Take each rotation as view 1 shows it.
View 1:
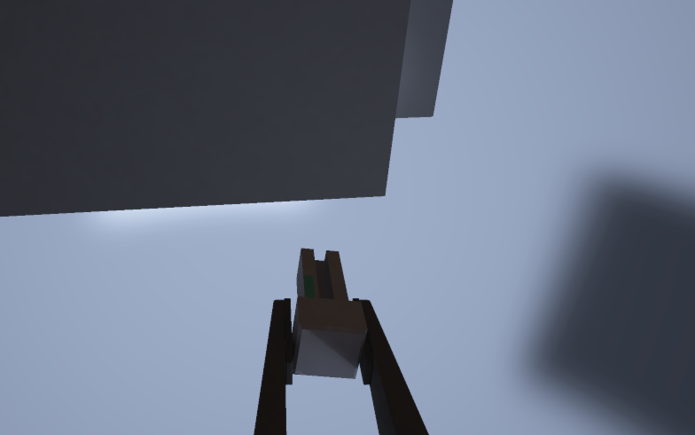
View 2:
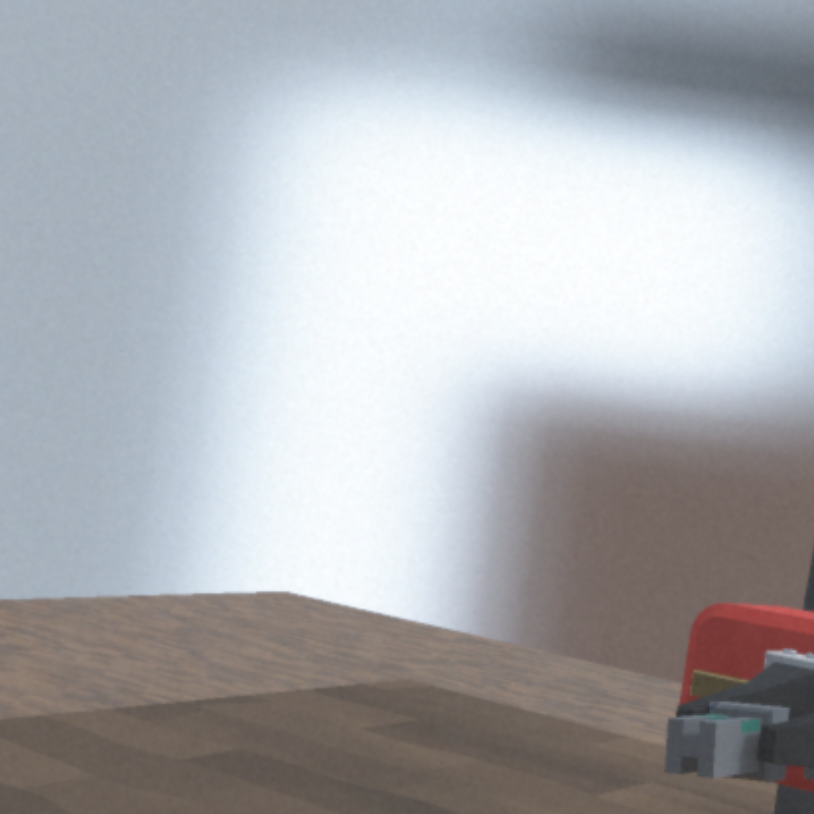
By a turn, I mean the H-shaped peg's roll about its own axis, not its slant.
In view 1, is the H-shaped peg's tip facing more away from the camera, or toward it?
Away
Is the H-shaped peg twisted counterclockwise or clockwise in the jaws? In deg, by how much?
6 deg clockwise
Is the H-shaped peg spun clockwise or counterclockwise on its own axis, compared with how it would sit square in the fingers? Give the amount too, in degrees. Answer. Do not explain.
6 deg clockwise
